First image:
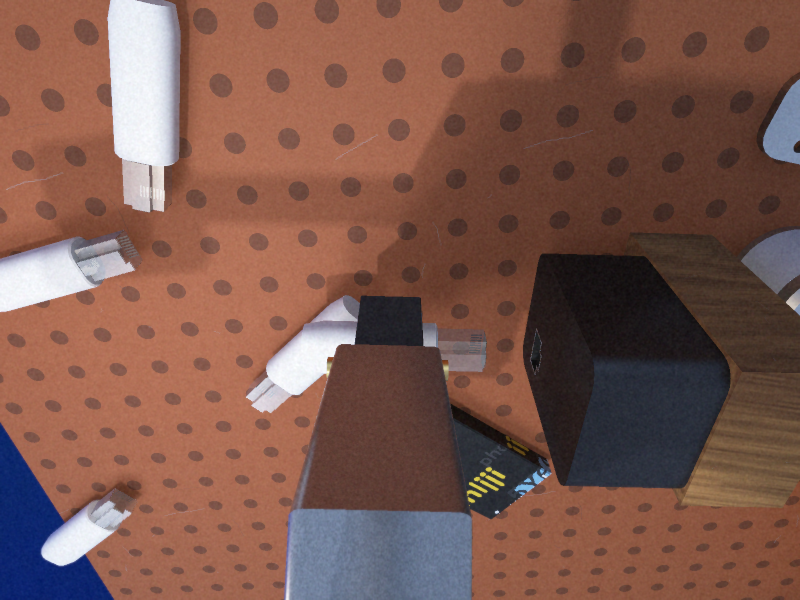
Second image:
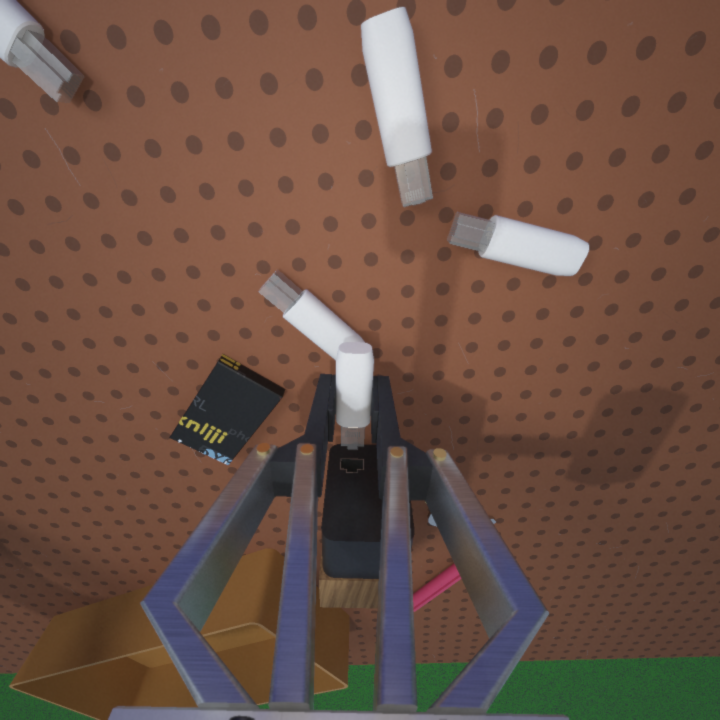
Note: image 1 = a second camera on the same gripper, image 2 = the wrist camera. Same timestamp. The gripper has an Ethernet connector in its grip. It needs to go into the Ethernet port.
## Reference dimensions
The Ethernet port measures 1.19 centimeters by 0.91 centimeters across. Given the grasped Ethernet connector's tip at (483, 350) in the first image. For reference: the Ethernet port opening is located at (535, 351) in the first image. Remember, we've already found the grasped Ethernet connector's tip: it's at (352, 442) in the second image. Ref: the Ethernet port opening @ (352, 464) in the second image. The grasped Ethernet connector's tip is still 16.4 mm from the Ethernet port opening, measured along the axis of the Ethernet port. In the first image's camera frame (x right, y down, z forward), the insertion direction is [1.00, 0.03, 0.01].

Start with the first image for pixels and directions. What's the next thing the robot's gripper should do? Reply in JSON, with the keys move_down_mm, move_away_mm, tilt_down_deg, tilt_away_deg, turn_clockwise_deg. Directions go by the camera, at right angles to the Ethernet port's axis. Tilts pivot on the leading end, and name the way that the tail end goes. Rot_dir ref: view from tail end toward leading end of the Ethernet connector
{"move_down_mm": -0.1, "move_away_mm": 0.0, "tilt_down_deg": 0, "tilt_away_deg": 0, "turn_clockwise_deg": 0}
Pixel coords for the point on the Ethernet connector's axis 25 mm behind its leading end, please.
(404, 348)
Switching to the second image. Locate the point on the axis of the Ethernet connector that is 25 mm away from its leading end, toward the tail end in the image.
(353, 404)
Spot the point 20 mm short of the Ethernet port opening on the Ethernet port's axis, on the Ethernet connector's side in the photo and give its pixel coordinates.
(352, 436)
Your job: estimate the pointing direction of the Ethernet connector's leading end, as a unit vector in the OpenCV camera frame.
[-0.03, 0.85, 0.53]
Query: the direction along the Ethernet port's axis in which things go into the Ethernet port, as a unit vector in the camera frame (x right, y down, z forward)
[-0.04, 0.84, 0.53]
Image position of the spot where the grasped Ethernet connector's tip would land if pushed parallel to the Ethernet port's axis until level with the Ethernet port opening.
(351, 464)
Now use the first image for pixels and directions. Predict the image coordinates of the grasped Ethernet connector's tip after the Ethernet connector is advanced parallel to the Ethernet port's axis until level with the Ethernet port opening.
(535, 352)
